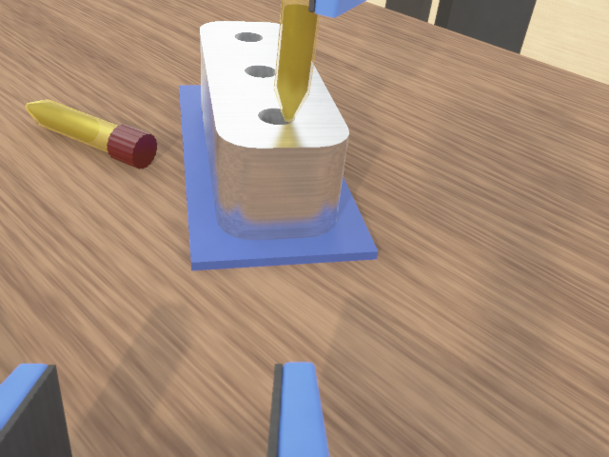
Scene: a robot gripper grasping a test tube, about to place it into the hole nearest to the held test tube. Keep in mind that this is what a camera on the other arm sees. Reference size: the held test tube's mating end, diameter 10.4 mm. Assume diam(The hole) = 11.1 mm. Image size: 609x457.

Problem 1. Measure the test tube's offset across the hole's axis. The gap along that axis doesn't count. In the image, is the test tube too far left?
No
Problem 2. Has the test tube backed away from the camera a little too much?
No
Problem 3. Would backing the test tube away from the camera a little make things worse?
No
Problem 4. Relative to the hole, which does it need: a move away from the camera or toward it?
away
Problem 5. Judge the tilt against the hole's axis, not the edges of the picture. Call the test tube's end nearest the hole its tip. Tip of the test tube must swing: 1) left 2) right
2
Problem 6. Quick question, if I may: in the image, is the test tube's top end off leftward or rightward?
It is off 2° rightward.
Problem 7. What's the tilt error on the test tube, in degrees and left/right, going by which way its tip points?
2° left
